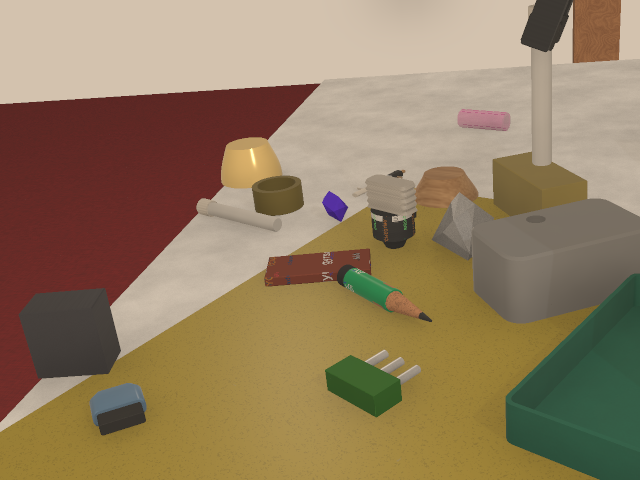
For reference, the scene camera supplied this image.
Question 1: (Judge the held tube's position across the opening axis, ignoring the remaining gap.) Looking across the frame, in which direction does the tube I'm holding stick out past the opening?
To the right.
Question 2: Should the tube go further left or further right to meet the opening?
left
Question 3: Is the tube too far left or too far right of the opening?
right
